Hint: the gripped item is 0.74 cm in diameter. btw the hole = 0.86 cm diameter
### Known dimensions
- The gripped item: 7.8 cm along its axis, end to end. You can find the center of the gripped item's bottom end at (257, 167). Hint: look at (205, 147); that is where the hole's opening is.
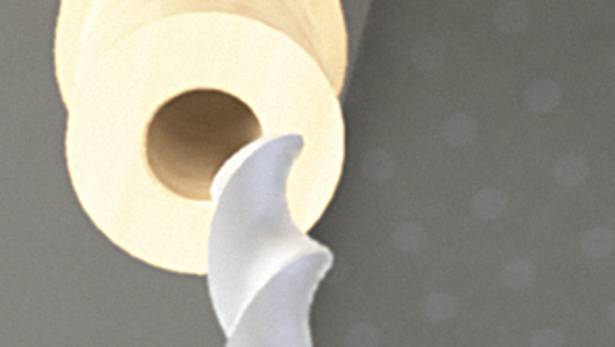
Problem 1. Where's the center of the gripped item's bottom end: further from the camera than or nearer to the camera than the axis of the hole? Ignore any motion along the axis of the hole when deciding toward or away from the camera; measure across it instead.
Nearer
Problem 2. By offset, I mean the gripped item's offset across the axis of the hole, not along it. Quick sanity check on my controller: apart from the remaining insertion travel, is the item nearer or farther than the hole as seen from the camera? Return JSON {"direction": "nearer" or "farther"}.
{"direction": "nearer"}
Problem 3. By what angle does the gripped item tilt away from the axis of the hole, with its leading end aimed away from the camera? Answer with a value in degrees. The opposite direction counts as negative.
0
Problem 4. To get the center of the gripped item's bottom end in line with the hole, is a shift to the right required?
No
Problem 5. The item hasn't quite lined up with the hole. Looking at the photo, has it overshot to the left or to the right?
It has overshot to the right.
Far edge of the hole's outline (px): (210, 203)
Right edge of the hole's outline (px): (265, 142)
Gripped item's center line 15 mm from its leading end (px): (269, 262)
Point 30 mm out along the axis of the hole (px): (214, 342)
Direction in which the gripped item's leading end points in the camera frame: [0.00, -0.47, 0.88]
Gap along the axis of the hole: 8.3 mm
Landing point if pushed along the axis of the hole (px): (252, 123)
